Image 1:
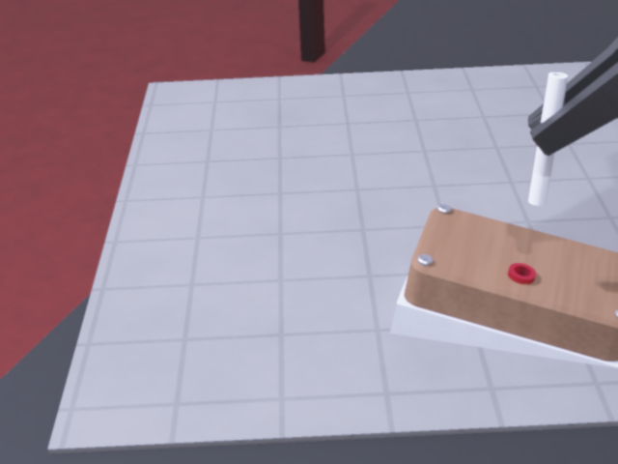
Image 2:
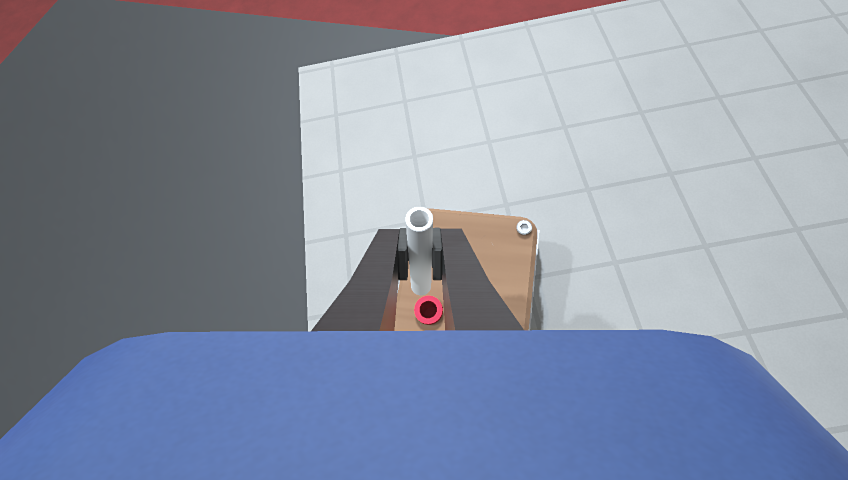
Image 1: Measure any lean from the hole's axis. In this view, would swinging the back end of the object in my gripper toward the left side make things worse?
Yes

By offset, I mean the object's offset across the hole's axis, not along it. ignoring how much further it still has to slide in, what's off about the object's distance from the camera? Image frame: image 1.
it's too far

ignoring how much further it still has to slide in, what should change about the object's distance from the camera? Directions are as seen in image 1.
make it closer

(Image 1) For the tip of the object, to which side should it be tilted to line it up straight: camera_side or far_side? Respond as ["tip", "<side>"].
["tip", "far_side"]

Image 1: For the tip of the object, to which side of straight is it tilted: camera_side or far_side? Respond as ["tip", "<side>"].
["tip", "camera_side"]

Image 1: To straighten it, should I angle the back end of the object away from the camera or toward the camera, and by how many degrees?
Toward the camera, 7 degrees

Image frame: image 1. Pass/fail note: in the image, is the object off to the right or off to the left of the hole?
Off to the left

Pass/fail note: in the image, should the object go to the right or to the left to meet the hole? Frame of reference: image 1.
To the right

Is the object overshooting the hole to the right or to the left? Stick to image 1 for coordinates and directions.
left
